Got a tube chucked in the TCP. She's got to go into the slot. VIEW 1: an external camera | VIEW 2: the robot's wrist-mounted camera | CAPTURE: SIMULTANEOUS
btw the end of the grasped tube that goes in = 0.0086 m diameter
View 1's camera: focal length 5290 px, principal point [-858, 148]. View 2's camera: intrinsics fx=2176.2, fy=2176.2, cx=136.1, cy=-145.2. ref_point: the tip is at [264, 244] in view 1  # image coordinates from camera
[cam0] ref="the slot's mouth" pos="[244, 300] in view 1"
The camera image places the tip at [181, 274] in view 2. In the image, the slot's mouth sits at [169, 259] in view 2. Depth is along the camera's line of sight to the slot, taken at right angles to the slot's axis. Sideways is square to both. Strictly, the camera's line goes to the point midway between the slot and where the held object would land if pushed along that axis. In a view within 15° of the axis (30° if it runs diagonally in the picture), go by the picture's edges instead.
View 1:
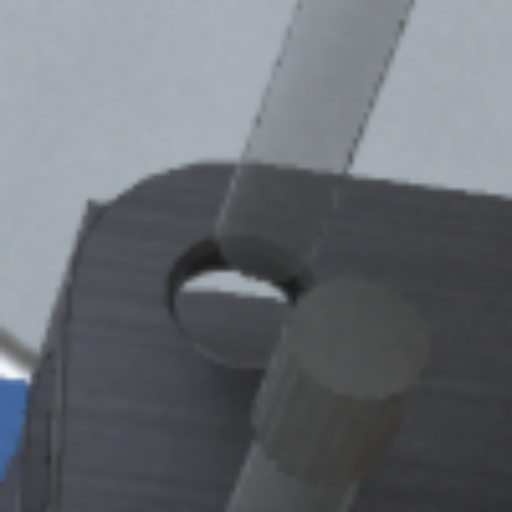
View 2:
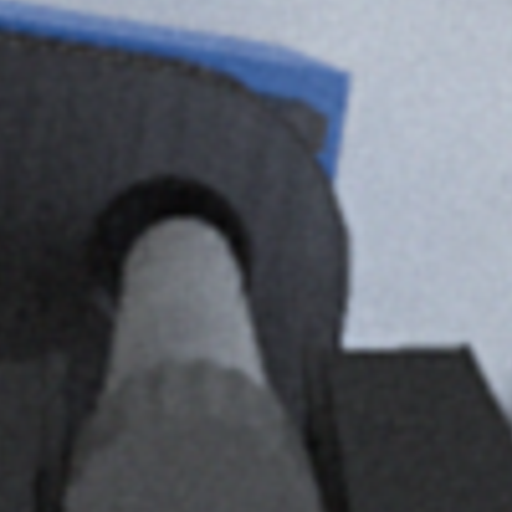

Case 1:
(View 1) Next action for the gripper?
It's lined up and straight, so push it straight in.
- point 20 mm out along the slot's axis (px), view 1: [293, 170]
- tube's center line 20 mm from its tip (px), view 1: [314, 110]
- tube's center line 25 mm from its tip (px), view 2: [183, 323]
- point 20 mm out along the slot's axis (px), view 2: [169, 293]
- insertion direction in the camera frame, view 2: [0.01, 0.06, 1.00]
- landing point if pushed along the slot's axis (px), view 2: [180, 262]
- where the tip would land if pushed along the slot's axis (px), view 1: [246, 292]
